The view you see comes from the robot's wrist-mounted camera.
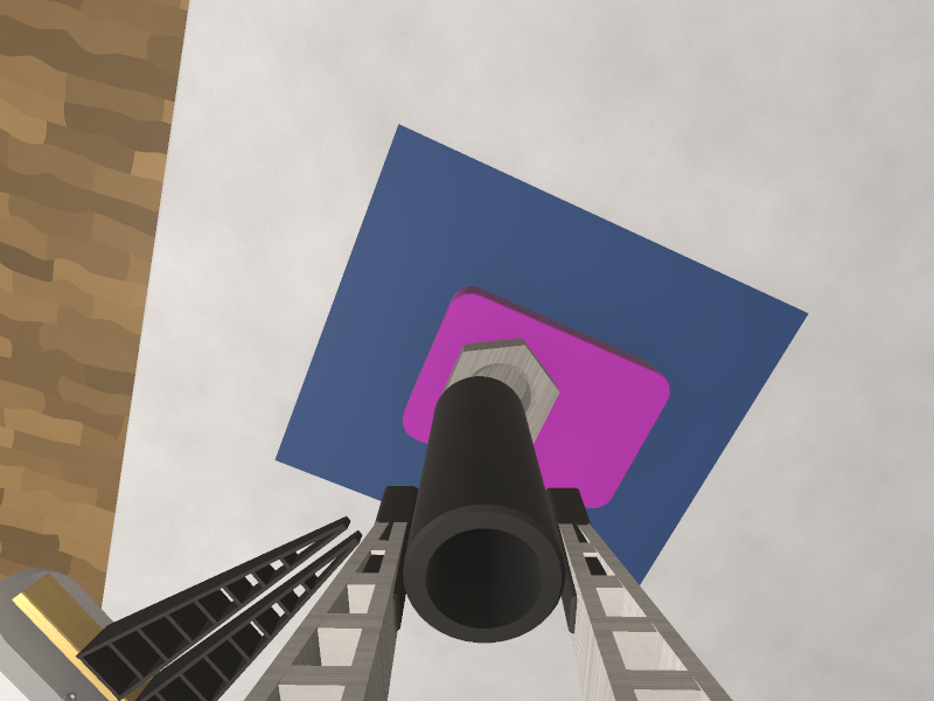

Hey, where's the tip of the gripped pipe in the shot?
[479, 420]

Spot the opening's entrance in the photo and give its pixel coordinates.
[499, 398]

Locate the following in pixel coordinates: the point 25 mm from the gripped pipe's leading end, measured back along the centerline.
[480, 464]

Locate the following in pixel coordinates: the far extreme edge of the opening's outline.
[502, 428]

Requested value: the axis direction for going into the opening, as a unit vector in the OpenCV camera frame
[0.01, -0.26, 0.97]

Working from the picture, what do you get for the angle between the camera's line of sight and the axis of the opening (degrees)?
21

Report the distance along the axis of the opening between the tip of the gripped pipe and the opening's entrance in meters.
0.077 m

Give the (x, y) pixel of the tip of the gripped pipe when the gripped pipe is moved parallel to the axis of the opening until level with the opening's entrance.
[477, 347]

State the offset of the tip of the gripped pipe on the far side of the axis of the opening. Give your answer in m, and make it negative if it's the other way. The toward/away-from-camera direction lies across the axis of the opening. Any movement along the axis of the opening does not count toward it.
-0.023

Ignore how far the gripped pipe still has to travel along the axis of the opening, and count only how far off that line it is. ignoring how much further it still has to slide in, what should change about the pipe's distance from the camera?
make it farther

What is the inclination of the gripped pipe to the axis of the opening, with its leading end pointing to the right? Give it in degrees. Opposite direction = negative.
0

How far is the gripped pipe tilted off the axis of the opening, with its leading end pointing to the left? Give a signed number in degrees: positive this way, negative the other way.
0

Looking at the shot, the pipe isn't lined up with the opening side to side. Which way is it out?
Left

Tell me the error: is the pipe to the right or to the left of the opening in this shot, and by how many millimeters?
To the left, 7 millimeters

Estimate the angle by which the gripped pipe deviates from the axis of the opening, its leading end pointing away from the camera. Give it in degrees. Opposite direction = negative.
0

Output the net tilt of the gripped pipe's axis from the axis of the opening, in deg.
0
